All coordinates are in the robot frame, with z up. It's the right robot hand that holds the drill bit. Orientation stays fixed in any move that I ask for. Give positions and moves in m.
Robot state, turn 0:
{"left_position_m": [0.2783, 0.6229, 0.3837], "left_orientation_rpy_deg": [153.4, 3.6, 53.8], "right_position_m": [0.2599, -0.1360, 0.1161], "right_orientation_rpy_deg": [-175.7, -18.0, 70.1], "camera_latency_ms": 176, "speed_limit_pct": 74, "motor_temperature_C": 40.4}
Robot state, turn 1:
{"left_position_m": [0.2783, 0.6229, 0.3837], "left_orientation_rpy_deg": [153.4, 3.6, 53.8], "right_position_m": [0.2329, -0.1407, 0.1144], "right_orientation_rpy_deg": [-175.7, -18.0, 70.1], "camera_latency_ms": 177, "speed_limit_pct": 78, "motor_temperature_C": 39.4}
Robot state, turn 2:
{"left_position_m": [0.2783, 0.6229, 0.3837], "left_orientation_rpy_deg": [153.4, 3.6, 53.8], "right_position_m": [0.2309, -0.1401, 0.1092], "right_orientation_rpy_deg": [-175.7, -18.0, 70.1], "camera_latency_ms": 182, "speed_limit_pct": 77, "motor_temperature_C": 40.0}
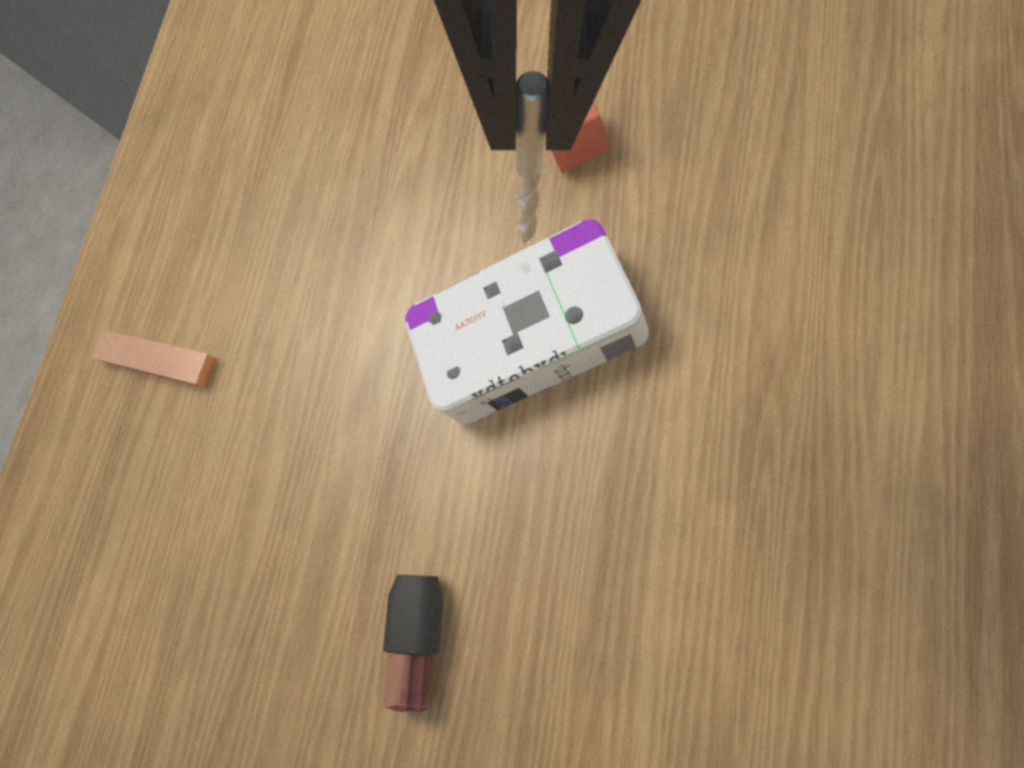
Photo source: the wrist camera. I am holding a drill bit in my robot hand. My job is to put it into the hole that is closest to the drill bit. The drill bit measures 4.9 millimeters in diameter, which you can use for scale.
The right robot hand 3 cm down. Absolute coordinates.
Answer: [0.2309, -0.1401, 0.0792]
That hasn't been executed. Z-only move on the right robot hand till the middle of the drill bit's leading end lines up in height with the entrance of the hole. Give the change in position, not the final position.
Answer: [0.0000, 0.0000, -0.0491]
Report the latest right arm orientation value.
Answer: [-175.7, -18.0, 70.1]
